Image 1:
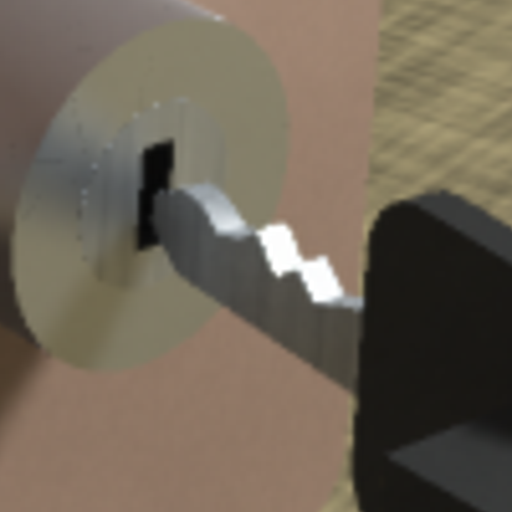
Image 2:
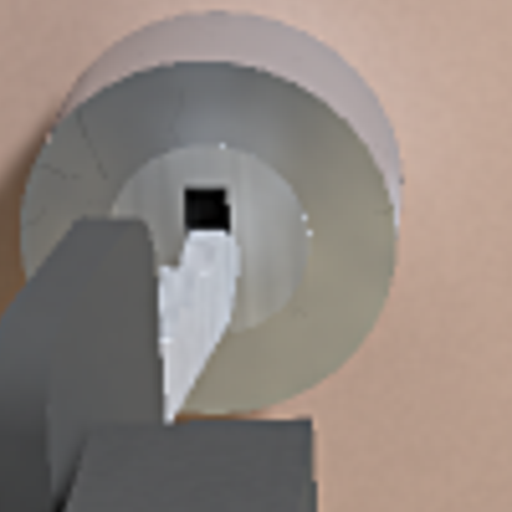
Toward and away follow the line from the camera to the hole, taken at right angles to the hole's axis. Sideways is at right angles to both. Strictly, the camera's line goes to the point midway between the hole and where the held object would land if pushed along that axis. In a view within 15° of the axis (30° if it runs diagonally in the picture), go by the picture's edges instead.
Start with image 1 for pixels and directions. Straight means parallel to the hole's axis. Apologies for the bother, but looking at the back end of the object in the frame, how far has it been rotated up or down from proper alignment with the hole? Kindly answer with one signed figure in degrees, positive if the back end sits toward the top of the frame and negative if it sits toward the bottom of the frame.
-3°
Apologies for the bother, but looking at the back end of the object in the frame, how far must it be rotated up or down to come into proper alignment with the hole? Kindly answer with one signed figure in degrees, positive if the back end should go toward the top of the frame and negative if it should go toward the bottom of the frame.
+3°
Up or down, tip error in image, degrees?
Up 3°
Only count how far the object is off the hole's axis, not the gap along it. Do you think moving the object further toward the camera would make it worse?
No
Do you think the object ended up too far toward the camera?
No
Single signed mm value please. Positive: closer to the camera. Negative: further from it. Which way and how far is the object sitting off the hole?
-1.1
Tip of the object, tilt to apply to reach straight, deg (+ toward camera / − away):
6°
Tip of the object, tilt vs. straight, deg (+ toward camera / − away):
-6°
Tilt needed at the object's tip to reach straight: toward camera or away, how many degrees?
Toward, 6°
